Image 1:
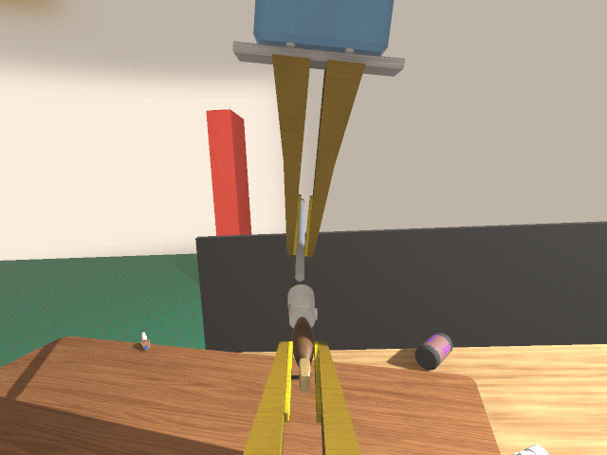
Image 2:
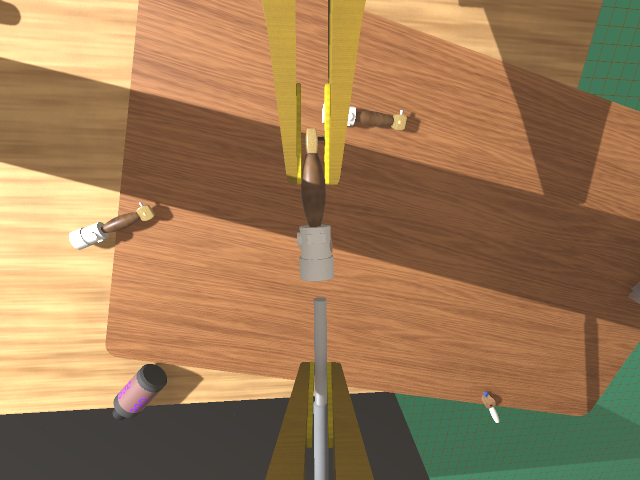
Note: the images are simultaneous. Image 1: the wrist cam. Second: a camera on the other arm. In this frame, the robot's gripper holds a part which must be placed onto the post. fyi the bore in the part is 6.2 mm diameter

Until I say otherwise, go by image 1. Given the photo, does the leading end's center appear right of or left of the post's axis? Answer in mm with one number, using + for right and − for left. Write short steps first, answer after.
Leading end at [301, 295], post at [299, 277]
Gap along the axis ≈ 7.8 mm
Pushed straight on, it lands at [301, 288]
Its miss has a component of 1.3 px right
Scale that way ≈ 1.65 px/mm
Offset = 1.3 / 1.65 = 0.8 mm
Final answer: 0.8
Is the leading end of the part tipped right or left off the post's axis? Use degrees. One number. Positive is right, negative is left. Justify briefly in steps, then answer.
Leading end at [301, 295]
50 mm back along its center line: [303, 357]
If it were straight, that would be at [300, 353]
The difference has a component of 3.2 px right
At about 2.17 px/mm, that's 3.2 / 2.17 = 1.5 mm
Its tail end leans asin(1.5 / 50) = 2° that way, so its leading end points left
Final answer: -2
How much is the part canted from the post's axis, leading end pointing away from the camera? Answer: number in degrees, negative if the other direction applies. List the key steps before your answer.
If it were straight, the part would be seen about 32° from end-on
It's seen about 35° from end-on
Its tail end leans 35 - 32 = 3° farther from the camera, so its leading end points closer to the camera
Final answer: -3
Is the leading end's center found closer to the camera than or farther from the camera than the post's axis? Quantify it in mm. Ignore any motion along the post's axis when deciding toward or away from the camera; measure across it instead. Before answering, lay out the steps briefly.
Image 1: leading end at [301, 295], post at [299, 277]
Image 2: leading end at [317, 277], post at [320, 299]
Let g be the gap along the axis, d the offset away from image 1's camera, and s the offset to the right in image 1
s ≈ 0.8 mm
In image 1 it looks 10.5 mm out along the axis: 0.48 g + 0.87 d = 10.5
In image 2 it looks 9.9 mm out along the axis: 0.94 g + 0.33 d - 0.02 s = 9.9
Solving: g = 7.8 mm, d = 7.7 mm
Final answer: 7.7 mm farther
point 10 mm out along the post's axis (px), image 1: [299, 285]
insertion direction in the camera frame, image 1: [0.00, -0.36, 0.93]
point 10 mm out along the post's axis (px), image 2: [320, 277]
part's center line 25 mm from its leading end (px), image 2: [314, 222]
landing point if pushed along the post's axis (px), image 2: [317, 293]
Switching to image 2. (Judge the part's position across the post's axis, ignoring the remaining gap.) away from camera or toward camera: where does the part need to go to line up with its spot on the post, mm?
toward camera, 7.6 mm
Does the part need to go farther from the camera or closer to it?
Closer to the camera, by 7.6 mm.
